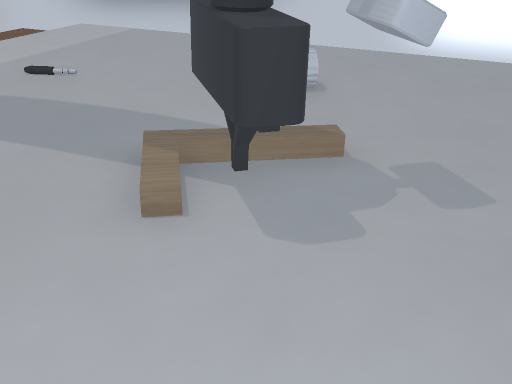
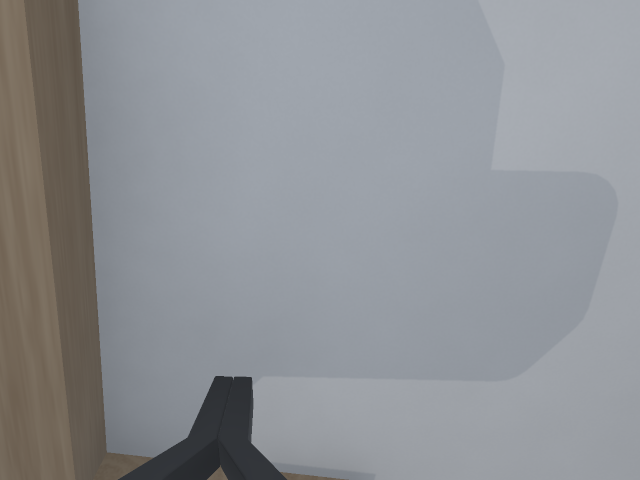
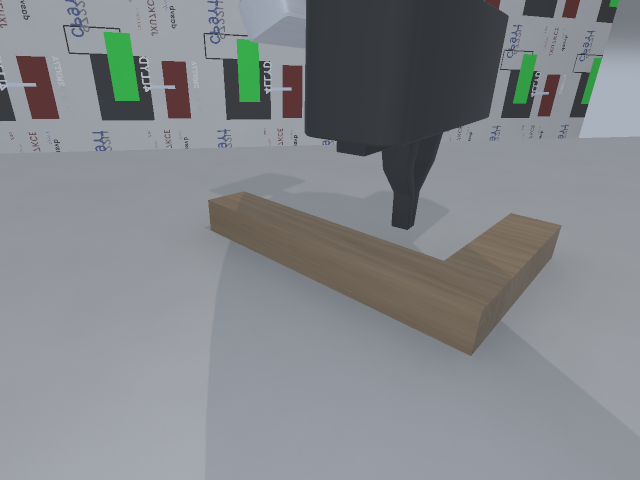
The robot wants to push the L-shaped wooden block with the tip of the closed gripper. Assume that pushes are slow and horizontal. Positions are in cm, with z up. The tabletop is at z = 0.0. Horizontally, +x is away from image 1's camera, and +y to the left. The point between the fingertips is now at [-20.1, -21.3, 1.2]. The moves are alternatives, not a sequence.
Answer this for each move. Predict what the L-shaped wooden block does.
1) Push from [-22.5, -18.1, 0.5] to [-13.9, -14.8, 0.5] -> It slides, and turns clockwise by about 20° (seen from above).
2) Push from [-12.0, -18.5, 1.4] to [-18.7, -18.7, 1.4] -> It slides, and turns counterclockwise by about 15° (seen from above).
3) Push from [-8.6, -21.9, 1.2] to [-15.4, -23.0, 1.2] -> It slides, and turns clockwise by about 15° (seen from above).
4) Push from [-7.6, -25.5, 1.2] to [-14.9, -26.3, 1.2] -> It slides, and turns clockwise by about 15° (seen from above).
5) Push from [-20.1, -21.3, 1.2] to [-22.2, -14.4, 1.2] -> It slides, and turns clockwise by about 10° (seen from above).
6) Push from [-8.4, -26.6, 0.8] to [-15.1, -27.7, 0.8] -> It slides, and turns clockwise by about 15° (seen from above).
